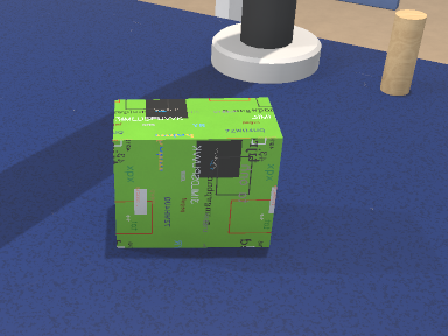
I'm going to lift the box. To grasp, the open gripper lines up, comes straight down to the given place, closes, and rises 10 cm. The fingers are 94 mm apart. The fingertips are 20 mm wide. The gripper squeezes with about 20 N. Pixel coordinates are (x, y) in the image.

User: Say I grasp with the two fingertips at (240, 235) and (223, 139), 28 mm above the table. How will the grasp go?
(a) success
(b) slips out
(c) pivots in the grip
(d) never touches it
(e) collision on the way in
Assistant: a
